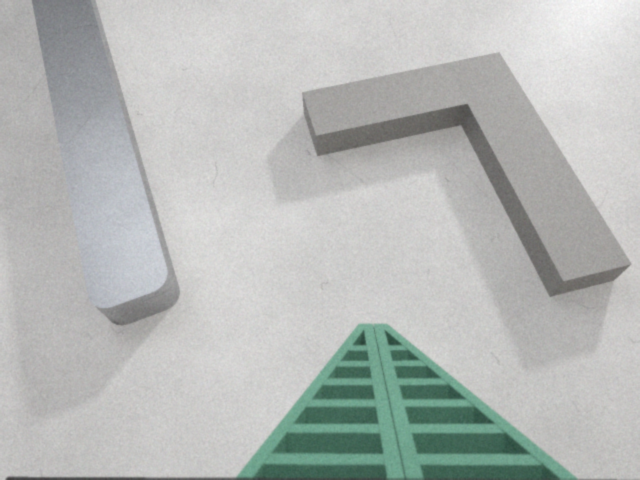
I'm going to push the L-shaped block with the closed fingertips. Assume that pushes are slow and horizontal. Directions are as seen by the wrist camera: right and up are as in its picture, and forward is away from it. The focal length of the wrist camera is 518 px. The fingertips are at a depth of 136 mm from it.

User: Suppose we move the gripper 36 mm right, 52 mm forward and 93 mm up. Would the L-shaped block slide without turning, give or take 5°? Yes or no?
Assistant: No
